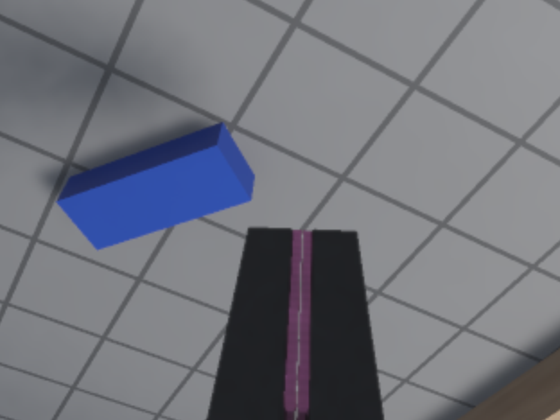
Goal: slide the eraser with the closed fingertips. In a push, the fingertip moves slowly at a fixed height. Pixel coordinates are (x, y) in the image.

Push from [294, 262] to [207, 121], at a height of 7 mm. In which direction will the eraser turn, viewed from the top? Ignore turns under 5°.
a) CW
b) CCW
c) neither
b
